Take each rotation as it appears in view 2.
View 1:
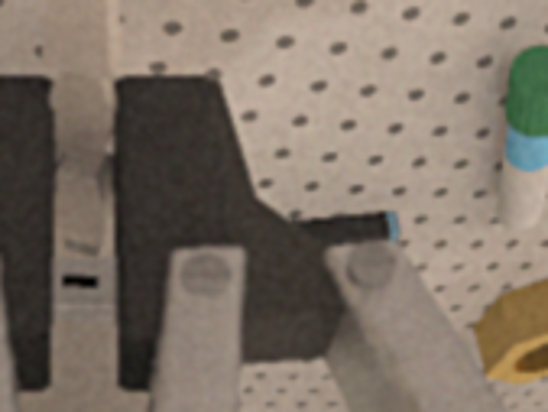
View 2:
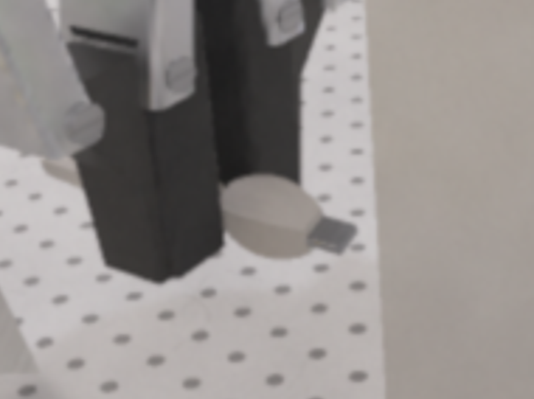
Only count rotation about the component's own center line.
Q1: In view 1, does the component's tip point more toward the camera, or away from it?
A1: Away
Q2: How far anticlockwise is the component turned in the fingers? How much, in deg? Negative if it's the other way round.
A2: 18
